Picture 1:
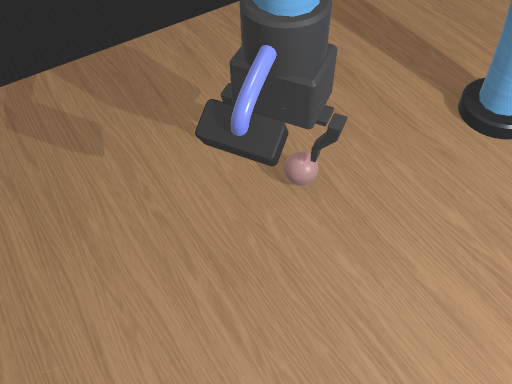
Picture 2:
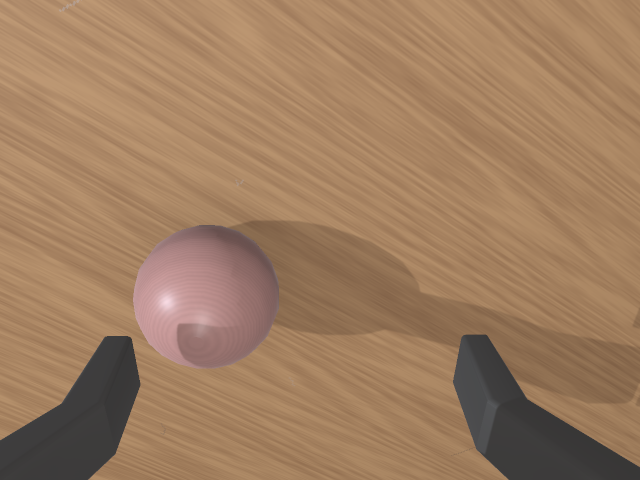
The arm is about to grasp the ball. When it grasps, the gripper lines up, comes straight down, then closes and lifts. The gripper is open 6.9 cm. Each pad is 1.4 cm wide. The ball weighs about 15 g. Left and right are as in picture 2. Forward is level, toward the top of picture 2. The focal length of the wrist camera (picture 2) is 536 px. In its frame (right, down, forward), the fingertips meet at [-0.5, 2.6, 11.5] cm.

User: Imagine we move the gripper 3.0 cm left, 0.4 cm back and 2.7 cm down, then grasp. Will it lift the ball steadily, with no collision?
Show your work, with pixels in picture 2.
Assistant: Open fingertips: [50, 303] and [316, 303]
Their height above the table: 1.7 cm
Way in: clear.
The fingers overlap it by 1.9 cm from their tips.
Width at the pads: 3.5 cm
Once gripped, the pads press on it head-on.
Weight: about 15 g
Center of mass: [208, 295], 0.3 cm horizontally from the middle of where it's gripped
The pads can hold that.
Answer: Yes.

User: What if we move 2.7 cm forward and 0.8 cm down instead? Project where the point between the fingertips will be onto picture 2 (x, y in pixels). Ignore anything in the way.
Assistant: [296, 231]

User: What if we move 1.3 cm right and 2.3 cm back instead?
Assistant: [356, 432]
